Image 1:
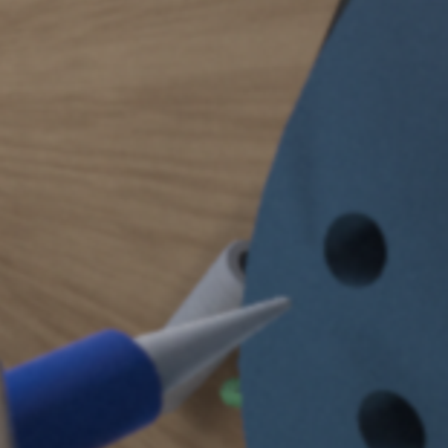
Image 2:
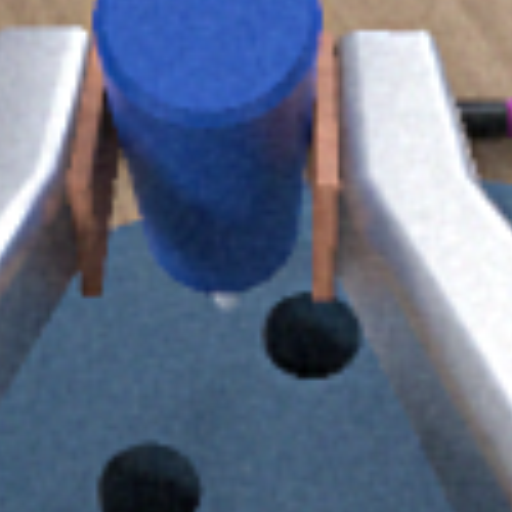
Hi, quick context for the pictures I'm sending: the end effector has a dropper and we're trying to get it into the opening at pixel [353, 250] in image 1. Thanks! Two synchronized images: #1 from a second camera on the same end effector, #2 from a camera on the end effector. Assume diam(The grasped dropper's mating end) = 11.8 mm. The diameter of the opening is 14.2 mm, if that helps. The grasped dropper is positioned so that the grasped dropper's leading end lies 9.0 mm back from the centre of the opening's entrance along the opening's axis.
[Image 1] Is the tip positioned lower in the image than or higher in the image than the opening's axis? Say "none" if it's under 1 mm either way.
Lower
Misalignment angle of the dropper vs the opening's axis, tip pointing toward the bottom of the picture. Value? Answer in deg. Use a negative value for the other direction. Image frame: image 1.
-11
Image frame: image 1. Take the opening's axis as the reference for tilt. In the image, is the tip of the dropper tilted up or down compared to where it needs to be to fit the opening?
up
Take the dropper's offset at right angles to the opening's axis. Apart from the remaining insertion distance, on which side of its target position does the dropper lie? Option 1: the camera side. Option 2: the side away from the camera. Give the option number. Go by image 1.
2
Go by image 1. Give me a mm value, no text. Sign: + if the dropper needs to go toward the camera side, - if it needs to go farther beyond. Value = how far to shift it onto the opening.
9
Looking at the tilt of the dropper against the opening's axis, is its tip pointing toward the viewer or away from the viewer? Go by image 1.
Away
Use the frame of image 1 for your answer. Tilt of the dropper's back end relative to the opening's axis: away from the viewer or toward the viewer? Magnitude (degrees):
Toward, 12 degrees
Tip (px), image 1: (285, 303)
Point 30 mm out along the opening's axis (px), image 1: (212, 270)
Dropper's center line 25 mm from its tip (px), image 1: (196, 344)
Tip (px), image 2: (227, 302)
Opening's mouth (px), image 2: (311, 335)
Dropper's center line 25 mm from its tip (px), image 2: (224, 258)
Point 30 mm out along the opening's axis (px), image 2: (316, 226)
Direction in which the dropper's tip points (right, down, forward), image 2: [-0.07, 0.41, 0.91]
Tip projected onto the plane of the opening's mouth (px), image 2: (229, 332)
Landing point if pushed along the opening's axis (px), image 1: (324, 297)
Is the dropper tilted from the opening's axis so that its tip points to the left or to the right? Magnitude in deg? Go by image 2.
Left, 1 degree
